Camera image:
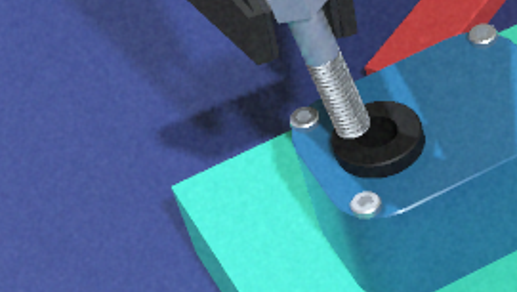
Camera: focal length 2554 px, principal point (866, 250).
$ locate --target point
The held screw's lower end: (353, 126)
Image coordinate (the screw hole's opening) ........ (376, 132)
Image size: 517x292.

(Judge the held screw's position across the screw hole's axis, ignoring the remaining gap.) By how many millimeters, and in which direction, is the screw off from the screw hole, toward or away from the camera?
2.2 mm away from the camera

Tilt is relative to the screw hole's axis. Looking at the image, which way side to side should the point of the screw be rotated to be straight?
Left

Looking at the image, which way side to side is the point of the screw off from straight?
Right

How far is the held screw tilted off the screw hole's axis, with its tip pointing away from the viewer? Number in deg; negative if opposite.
-4.2

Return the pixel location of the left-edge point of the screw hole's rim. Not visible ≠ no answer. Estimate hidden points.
(354, 137)

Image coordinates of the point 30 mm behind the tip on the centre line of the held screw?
(309, 26)

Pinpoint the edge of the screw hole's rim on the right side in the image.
(397, 126)

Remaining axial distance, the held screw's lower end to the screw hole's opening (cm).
0.12 cm

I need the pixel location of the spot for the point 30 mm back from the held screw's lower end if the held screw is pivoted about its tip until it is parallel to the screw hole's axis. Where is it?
(324, 28)

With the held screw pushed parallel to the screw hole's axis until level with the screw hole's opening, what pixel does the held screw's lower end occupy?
(354, 130)

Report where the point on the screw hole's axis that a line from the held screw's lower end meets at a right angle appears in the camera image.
(375, 128)
